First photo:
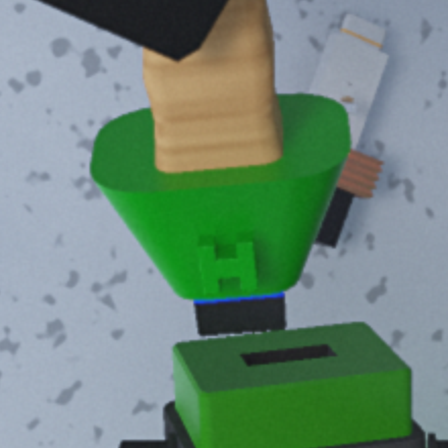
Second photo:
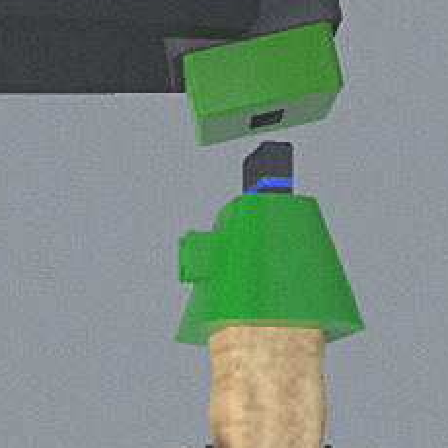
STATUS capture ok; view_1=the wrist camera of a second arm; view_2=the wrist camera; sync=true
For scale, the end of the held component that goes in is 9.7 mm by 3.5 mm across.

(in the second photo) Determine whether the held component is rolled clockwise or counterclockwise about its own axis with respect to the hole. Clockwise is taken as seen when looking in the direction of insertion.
Clockwise
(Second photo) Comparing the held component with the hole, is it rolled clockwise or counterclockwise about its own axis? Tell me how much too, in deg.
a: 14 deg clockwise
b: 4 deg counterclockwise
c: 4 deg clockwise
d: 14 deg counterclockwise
a
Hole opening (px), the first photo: (288, 354)
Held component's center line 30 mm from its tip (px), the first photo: (211, 70)
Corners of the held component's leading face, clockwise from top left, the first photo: (201, 320), (284, 313), (284, 329), (200, 336)
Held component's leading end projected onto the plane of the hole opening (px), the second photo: (258, 114)
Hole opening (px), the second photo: (267, 119)
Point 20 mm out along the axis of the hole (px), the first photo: (282, 180)
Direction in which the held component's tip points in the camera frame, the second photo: [0.01, -1.00, 0.08]
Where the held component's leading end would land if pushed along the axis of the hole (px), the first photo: (244, 364)
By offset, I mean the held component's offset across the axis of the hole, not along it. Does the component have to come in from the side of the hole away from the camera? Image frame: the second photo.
No
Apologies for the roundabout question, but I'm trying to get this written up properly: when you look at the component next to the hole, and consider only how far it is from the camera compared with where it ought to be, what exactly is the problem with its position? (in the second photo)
It's too close to the camera
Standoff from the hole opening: 5 mm
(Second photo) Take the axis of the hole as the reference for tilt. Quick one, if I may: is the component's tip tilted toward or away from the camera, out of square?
Away
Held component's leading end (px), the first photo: (242, 324)
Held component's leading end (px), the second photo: (267, 151)
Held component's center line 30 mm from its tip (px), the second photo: (266, 397)
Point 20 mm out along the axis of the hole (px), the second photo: (301, 275)
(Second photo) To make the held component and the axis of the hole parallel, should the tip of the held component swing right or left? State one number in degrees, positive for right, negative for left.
-12
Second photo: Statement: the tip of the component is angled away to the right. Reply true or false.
true
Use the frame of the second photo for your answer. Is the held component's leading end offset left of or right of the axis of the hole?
Left
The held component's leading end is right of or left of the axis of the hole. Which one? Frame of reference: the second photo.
Left
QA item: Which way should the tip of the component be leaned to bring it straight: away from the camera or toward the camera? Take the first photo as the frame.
The tip should be leaned 14° toward the camera.
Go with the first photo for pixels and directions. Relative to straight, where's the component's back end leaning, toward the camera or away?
It's leaning toward the camera.
